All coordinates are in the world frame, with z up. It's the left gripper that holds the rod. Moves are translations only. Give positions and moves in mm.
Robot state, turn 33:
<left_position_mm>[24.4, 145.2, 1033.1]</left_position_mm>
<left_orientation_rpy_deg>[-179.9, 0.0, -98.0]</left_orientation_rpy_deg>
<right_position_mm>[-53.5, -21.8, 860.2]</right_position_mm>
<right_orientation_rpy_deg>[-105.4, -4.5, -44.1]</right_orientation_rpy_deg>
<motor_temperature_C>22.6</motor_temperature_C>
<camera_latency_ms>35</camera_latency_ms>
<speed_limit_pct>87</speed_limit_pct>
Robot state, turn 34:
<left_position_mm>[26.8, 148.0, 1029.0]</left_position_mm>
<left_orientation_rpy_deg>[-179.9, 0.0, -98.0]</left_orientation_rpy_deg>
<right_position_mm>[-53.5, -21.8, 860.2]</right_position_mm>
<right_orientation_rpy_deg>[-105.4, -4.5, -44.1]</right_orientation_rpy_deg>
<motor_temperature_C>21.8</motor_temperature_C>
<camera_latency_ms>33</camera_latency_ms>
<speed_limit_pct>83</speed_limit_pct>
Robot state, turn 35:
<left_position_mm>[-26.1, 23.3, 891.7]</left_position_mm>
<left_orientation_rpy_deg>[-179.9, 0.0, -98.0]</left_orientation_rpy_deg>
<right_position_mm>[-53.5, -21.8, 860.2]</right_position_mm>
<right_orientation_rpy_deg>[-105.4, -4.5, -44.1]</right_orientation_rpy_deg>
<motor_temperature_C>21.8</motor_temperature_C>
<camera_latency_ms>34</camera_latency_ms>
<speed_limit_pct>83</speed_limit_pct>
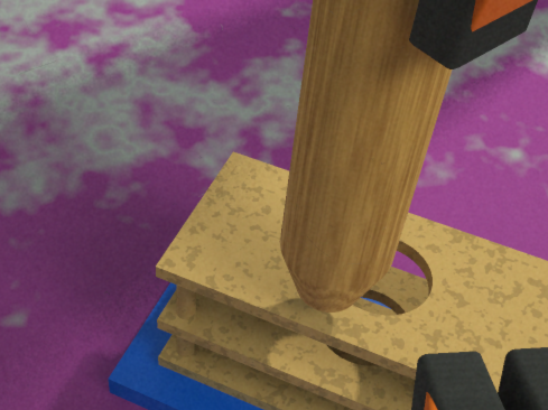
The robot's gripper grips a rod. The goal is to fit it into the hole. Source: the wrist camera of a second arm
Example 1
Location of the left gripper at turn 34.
[26.8, 148.0, 1029.0]
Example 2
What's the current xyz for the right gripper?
[-53.5, -21.8, 860.2]
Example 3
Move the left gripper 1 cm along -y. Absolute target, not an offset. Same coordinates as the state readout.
[-26.1, 13.3, 891.7]
